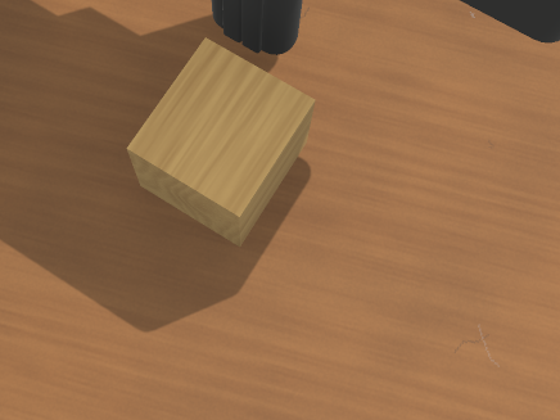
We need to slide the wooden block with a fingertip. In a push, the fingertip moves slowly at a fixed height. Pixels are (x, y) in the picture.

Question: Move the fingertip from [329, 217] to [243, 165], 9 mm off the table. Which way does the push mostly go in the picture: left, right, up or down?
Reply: left

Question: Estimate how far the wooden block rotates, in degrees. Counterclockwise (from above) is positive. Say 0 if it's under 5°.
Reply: 0
